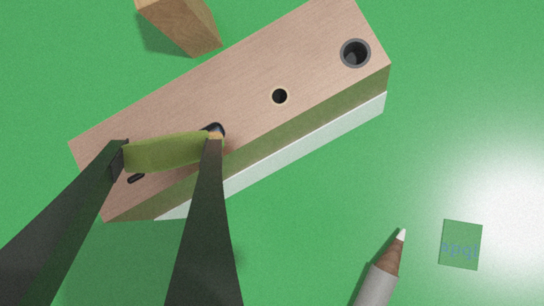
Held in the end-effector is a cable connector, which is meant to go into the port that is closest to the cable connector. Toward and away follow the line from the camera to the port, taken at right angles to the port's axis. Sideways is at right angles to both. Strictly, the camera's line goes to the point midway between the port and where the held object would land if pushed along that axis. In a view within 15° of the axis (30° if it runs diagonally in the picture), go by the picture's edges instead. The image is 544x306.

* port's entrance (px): (206, 137)
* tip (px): (210, 140)
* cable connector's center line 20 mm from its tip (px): (173, 149)
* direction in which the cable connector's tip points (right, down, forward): [0.63, -0.20, 0.75]
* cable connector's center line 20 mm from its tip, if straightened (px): (195, 134)
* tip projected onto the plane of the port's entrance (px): (213, 141)

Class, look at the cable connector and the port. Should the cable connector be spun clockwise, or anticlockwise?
anticlockwise

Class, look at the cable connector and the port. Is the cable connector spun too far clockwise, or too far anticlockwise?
clockwise

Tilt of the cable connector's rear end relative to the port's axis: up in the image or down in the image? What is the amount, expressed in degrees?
26° down

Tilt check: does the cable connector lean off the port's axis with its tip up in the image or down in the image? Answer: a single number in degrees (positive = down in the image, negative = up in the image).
-26

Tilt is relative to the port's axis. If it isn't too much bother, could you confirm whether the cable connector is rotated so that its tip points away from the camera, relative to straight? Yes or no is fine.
No

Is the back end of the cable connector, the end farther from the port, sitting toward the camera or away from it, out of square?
Away from it

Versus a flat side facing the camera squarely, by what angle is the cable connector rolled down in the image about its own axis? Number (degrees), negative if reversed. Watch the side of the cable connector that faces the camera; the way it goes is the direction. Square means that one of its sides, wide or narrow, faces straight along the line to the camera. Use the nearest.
8

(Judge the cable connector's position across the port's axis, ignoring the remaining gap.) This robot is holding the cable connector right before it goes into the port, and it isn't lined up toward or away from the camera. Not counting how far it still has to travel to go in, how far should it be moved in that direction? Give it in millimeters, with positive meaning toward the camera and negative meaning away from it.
-4 mm

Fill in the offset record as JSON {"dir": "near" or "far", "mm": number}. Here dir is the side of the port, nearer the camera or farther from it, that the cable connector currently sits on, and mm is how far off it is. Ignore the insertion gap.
{"dir": "near", "mm": 4}
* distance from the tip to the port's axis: 4 mm
